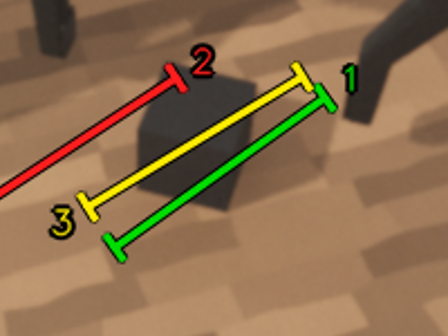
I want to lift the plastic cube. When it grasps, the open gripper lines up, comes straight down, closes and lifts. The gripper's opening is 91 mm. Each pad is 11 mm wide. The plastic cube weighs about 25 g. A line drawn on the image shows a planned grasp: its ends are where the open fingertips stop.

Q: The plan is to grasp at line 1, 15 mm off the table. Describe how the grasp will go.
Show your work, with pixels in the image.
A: Open fingertips: (114, 247) and (324, 97)
Way in: clear.
The fingers overlap it by 15 mm from their tips.
They meet a corner or a slope.
That's too steep for friction to hold.
Answer: It slips out as the fingers close.
